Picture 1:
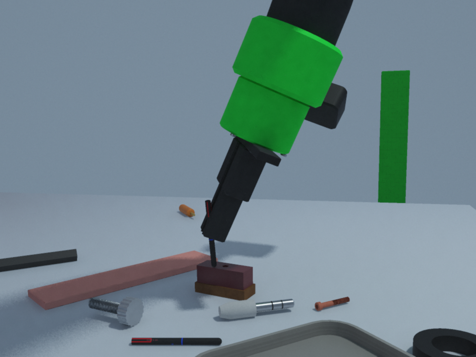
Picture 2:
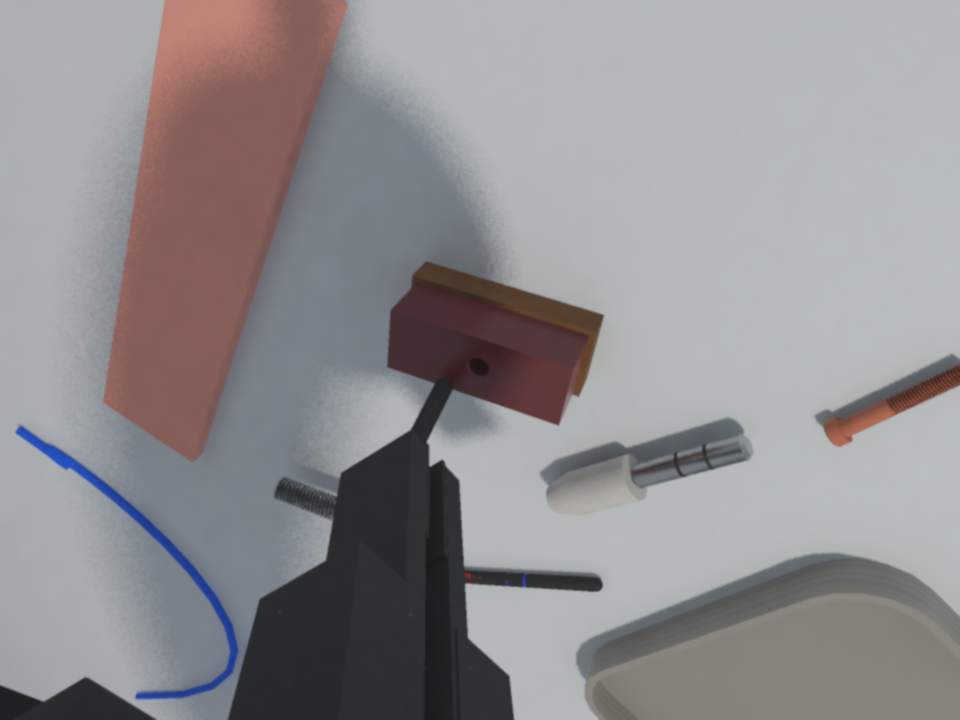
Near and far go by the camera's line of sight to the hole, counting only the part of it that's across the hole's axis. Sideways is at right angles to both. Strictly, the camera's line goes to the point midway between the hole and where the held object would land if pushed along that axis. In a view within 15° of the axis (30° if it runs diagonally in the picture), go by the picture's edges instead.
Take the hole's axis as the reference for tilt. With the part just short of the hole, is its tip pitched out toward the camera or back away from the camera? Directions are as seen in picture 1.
Back away from the camera

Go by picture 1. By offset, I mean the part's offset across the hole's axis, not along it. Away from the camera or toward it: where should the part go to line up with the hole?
Away from it

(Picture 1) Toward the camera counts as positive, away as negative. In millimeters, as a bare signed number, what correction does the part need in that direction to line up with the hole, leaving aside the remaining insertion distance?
-1.7

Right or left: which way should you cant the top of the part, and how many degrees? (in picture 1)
Right, 4 degrees

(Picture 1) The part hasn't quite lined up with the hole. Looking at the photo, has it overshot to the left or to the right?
It has overshot to the left.

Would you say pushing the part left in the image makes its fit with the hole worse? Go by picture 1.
Yes
